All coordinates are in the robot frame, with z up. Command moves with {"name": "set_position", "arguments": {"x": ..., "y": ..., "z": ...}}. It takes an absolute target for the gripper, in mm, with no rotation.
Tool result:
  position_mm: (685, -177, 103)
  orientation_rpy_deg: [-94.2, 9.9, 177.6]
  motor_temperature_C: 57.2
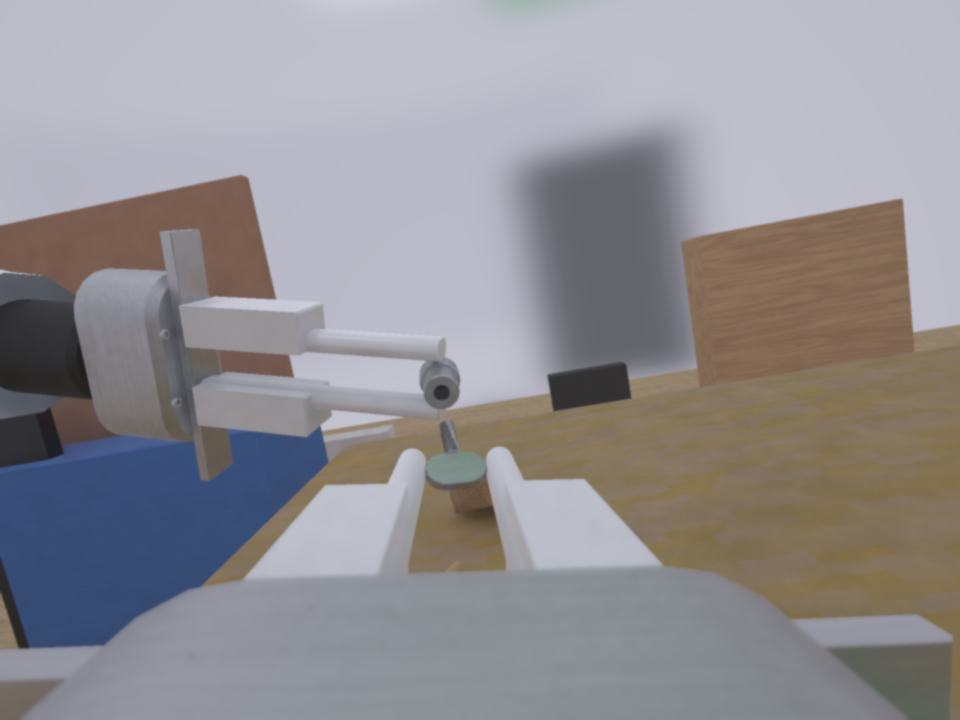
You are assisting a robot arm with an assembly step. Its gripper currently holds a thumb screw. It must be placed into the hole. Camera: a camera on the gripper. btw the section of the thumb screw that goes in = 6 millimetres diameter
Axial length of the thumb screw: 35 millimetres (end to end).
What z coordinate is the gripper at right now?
103
